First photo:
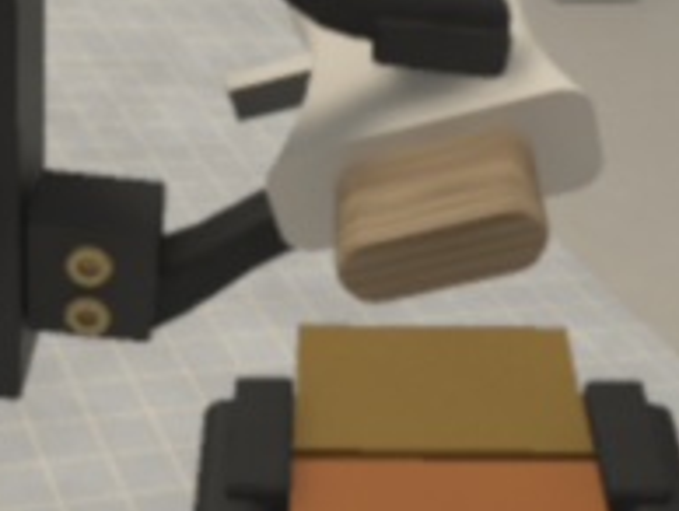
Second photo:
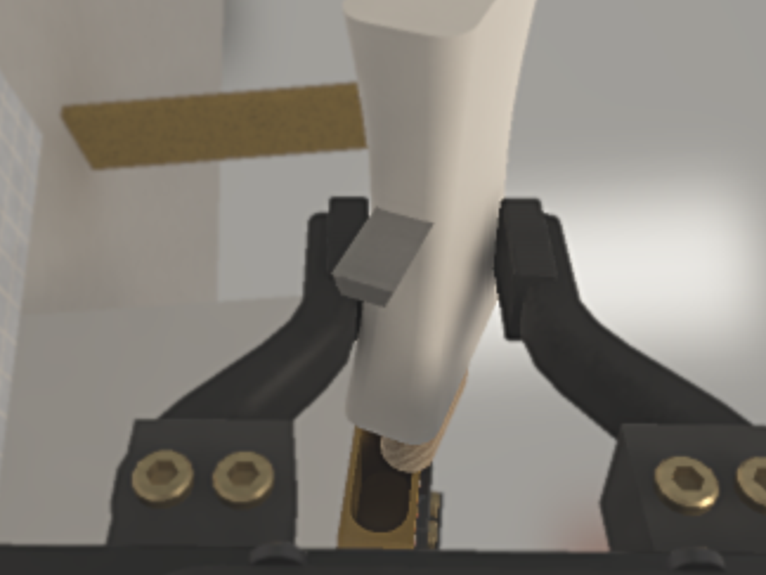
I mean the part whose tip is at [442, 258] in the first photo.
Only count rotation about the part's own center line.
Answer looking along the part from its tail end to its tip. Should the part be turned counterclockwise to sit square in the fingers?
yes
